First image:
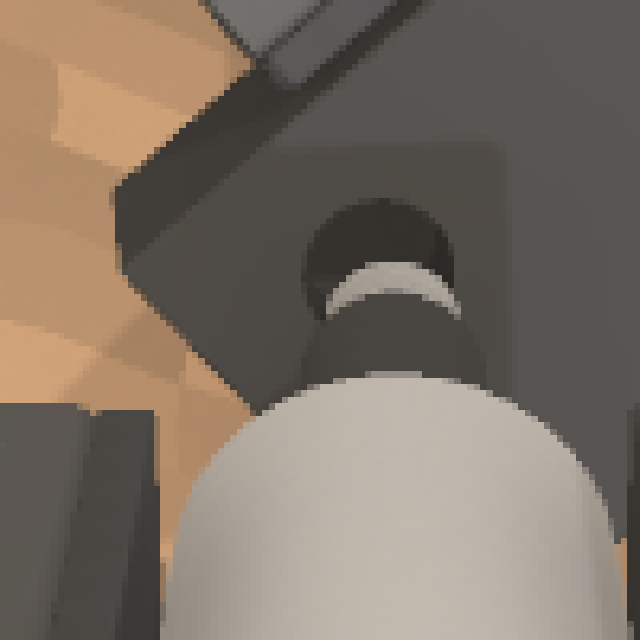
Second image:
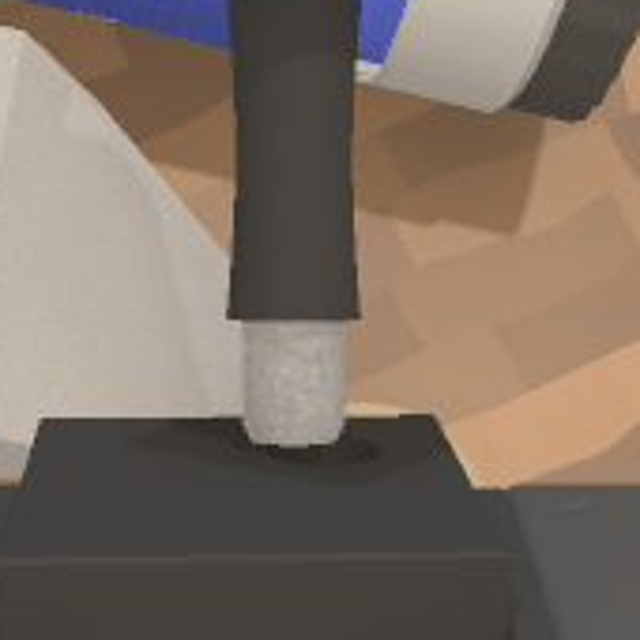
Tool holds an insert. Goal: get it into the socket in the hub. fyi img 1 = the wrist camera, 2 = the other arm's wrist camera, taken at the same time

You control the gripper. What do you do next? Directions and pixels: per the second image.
Tilt the insert's tail end 8 degrees to the near side, pivoting on its leading end. Shift the insert 0.0019 m right and 0.0007 m to the near side. Then guide it straight in.
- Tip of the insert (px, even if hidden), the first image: (392, 317)
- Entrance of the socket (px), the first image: (379, 274)
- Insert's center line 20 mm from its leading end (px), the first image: (393, 493)
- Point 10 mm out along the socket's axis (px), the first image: (402, 336)
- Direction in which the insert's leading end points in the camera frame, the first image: [-0.01, -0.40, 0.92]
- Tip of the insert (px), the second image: (293, 439)
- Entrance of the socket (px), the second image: (323, 450)
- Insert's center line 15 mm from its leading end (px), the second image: (293, 198)
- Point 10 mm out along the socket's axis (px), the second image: (325, 293)
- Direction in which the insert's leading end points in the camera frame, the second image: [0.00, 0.99, 0.16]
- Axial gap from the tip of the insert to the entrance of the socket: 0.0005 m
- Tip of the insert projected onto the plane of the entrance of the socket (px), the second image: (293, 447)
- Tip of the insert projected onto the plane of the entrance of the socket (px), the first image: (391, 314)

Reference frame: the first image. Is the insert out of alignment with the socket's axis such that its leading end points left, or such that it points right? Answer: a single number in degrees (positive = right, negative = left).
7

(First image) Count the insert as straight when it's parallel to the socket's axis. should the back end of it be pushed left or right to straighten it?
right
